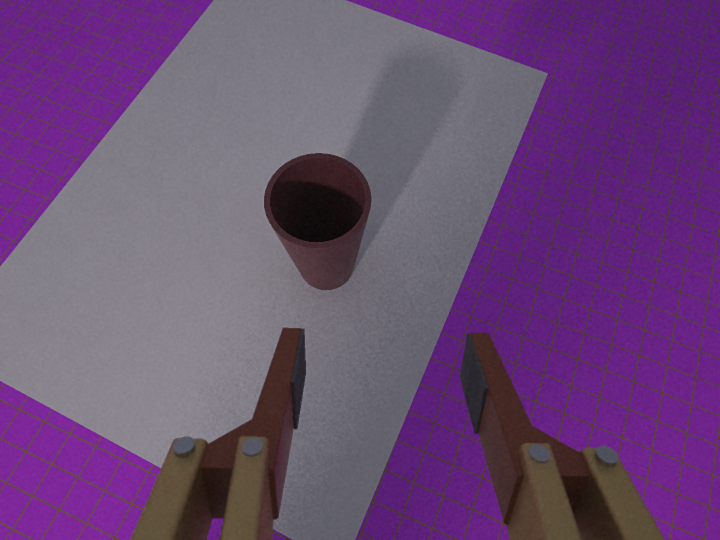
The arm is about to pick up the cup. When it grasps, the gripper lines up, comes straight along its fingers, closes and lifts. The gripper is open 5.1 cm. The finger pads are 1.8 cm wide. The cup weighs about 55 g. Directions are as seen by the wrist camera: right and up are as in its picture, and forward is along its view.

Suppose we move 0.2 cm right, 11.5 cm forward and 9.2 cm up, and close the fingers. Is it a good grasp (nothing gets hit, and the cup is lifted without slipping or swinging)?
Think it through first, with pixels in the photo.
Open fingertips: [333, 155] and [422, 157]
Their height above the table: 11.2 cm
Way in: clear.
Between the pads: nothing. They close 0.2 cm to the side of it.
Answer: No

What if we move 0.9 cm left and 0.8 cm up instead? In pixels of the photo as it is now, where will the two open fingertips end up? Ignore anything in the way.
[276, 324] and [434, 328]

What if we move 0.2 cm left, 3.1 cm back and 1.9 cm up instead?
[282, 299] and [481, 304]
